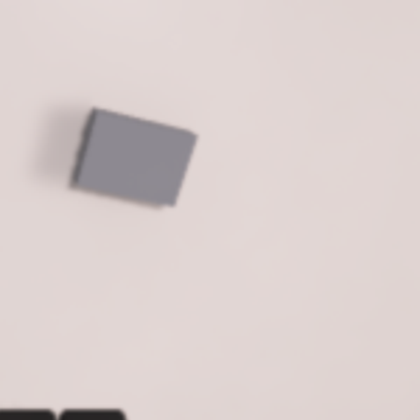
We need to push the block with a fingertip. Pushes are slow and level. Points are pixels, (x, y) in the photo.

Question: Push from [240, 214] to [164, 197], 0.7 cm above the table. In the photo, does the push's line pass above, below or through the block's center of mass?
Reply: Below it

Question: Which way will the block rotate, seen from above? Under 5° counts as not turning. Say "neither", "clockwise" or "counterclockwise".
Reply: clockwise
